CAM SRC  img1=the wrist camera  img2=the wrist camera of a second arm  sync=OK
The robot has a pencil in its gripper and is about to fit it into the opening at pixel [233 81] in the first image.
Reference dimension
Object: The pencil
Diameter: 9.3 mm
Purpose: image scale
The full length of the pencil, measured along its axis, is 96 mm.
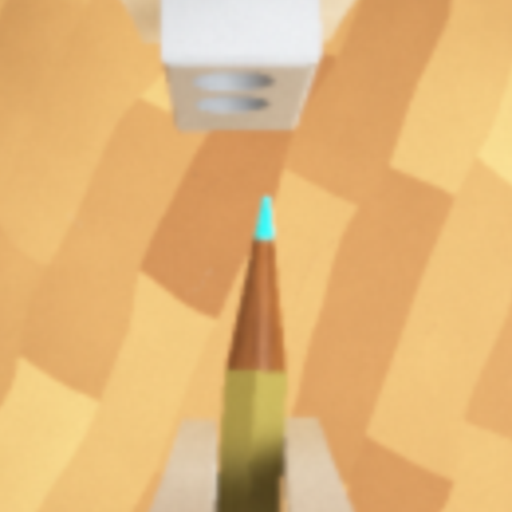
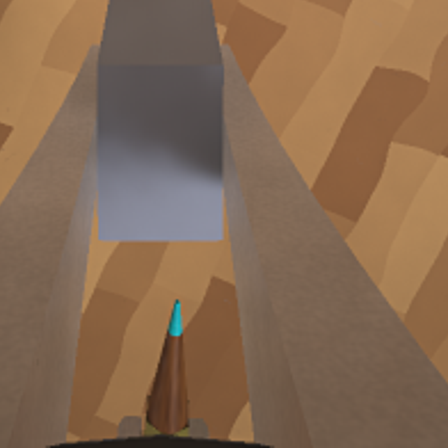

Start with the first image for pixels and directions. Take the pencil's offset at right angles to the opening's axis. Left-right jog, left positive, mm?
4.4 mm
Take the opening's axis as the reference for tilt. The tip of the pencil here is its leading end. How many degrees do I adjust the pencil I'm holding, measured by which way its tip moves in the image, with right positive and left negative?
-5°
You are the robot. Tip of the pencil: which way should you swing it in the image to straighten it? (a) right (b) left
b
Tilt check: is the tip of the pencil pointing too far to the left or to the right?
right
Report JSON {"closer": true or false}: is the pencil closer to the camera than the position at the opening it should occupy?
{"closer": true}
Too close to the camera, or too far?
Too close.
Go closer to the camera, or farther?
Farther.
